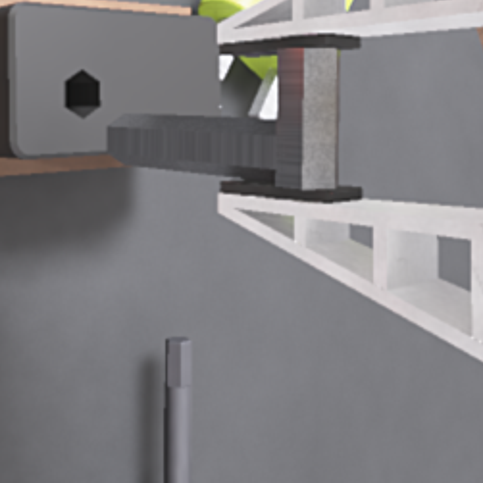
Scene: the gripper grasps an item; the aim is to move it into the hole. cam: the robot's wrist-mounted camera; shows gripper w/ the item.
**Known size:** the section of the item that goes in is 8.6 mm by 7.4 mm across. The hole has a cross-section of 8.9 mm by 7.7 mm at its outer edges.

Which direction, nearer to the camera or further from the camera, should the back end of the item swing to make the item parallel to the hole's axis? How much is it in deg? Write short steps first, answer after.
If it were straight, the item would be seen about 38° from end-on
It's seen about 39° from end-on
Its back end leans 39 - 38 = 1° further from the camera, so its tip points nearer to the camera
=> Nearer, 1°
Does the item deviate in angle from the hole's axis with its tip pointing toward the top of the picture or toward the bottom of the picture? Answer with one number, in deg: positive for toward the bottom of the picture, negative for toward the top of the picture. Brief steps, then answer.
Tip at [122, 138]
30 mm back along its center line: [260, 149]
If it were straight, that would be at [256, 142]
The difference has a component of 6.6 px toward the bottom of the picture
At about 7.34 px/mm, that's 6.6 / 7.34 = 0.9 mm
Its back end leans asin(0.9 / 30) = 2° that way, so its tip points toward the top of the picture
=> -2
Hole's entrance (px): [82, 94]
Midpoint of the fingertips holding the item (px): [235, 118]
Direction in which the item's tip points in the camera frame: [-0.65, 0.00, 0.76]
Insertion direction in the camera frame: [-0.64, 0.03, 0.77]
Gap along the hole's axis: 11.4 mm
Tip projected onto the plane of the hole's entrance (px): [83, 137]
